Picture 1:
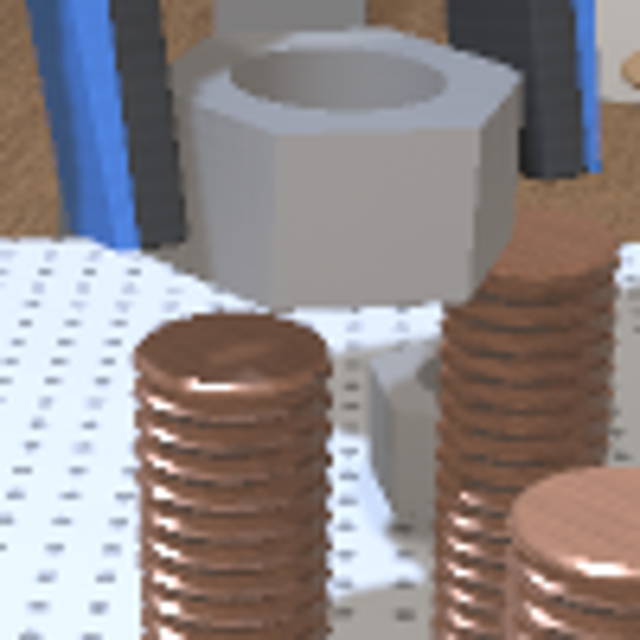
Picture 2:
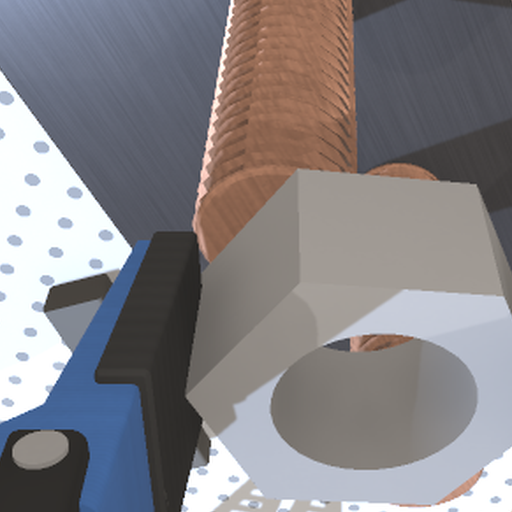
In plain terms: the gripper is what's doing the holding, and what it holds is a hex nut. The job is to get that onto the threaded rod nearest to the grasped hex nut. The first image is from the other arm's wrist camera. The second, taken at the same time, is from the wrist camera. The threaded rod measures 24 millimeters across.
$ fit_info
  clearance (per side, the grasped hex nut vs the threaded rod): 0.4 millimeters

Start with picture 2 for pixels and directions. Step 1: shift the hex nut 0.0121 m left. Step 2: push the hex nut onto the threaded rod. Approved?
Not yet. Tilt the hex nut's back end 2 deg left, pivoting on its leading end. Then make that move, and push it straight on.
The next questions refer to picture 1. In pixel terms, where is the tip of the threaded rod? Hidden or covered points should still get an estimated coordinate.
(231, 346)
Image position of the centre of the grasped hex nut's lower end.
(329, 246)
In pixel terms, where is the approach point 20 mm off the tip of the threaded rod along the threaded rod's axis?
(229, 184)
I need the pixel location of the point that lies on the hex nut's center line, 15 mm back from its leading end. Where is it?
(335, 123)
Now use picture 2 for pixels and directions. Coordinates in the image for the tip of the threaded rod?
(276, 235)
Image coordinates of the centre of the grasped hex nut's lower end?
(363, 288)
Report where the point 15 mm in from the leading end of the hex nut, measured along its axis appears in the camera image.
(371, 372)
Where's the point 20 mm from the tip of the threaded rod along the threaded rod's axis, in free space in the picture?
(269, 335)
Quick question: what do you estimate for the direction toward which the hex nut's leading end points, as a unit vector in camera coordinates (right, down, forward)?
[-0.07, -0.64, 0.76]
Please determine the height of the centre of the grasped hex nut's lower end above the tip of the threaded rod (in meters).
0.0109
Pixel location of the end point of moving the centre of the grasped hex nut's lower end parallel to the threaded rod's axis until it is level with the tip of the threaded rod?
(361, 237)
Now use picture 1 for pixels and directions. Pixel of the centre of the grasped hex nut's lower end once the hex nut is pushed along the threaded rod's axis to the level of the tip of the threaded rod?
(329, 332)
